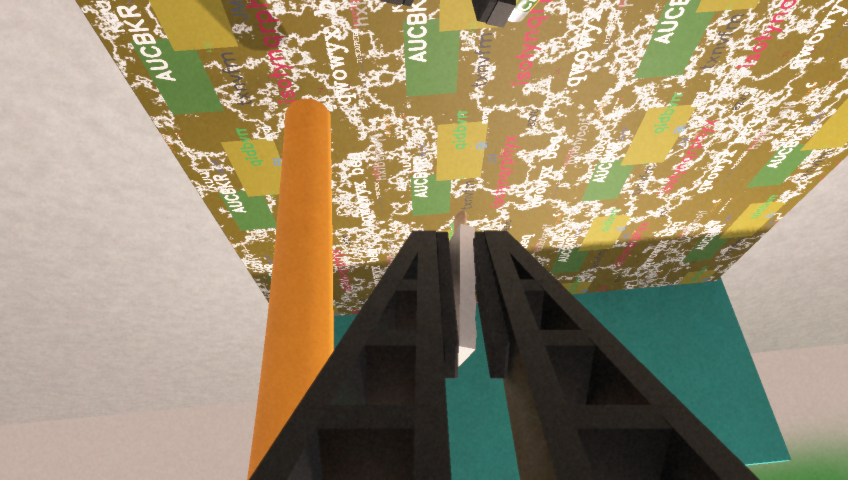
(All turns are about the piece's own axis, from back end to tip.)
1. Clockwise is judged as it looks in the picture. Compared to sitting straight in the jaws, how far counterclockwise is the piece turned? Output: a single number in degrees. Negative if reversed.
-18
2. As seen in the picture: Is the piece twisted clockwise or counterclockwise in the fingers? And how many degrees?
Clockwise, 18°
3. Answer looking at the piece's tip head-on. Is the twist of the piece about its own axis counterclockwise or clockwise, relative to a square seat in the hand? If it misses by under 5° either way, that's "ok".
Counterclockwise
